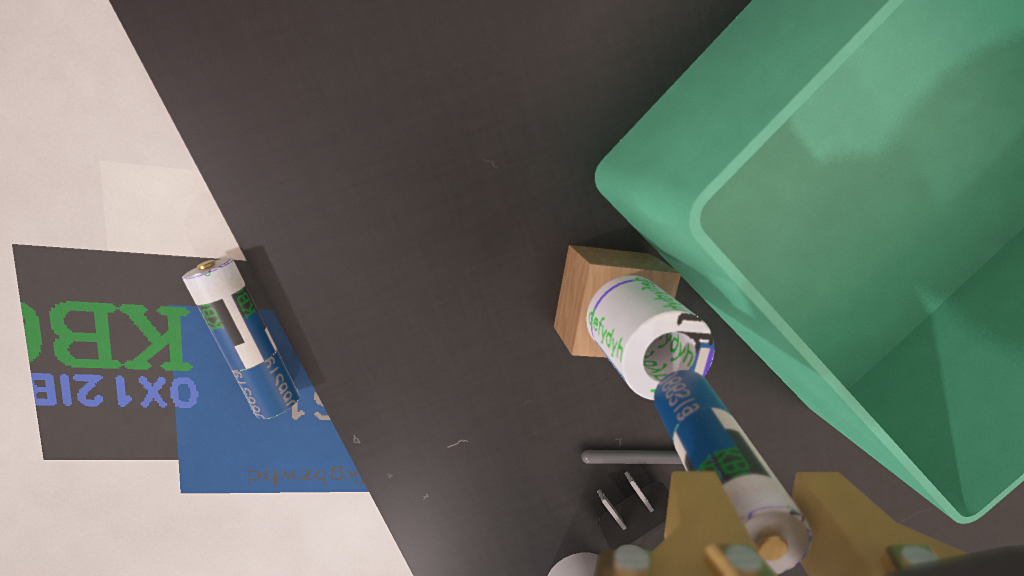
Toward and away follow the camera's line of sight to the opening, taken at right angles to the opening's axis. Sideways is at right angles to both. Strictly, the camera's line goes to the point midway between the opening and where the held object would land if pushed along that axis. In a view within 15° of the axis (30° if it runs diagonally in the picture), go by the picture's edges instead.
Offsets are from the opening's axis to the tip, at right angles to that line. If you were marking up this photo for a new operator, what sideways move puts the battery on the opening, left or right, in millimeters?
Right, 4.3 mm

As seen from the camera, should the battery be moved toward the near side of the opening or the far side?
near

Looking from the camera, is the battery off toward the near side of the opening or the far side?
Far side

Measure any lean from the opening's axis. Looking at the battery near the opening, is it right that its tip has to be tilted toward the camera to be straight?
Yes

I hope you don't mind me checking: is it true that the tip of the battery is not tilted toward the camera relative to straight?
Yes

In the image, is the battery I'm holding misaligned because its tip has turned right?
Yes

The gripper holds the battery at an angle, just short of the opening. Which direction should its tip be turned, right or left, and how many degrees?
Left, 7 degrees

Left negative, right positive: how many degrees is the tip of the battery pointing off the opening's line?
7°
